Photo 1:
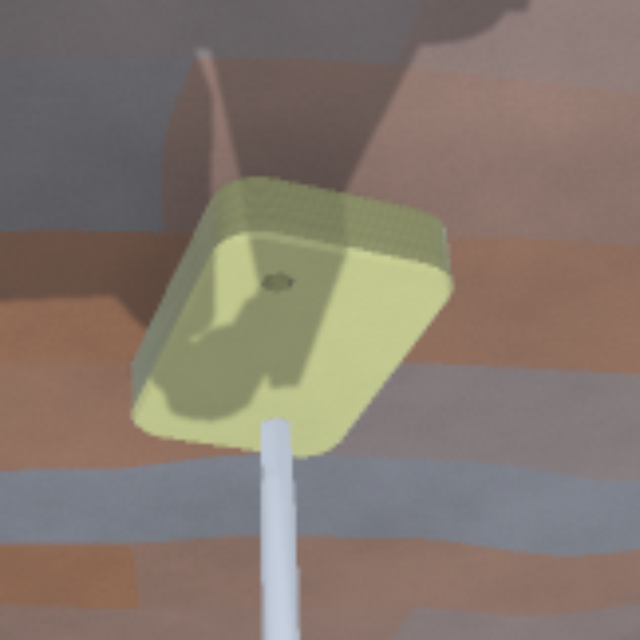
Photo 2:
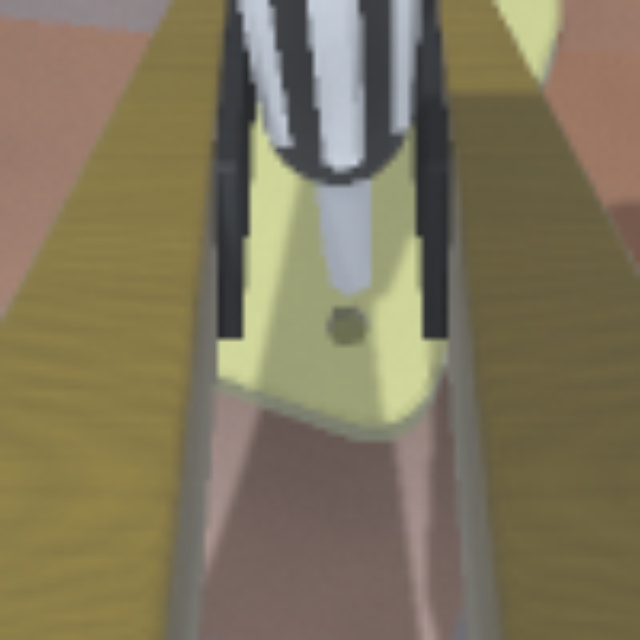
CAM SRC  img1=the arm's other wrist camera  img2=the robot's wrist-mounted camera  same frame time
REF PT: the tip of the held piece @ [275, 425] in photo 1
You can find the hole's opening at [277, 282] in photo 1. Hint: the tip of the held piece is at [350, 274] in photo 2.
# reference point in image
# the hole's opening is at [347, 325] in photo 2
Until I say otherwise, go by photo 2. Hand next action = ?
Twist the held piece 20° clockwise, as seen from its tail end. Move the held piece 1.1 mm to the left. Then guide it straight in.
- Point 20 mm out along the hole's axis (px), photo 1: [282, 390]
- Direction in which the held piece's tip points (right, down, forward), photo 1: [-0.03, -0.90, 0.43]
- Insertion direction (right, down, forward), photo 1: [-0.04, -0.91, 0.41]
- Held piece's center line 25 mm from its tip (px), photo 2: [345, 213]
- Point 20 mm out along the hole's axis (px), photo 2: [341, 284]
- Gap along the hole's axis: 26.3 mm
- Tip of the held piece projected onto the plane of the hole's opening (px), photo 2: [357, 329]
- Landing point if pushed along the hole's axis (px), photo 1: [269, 281]
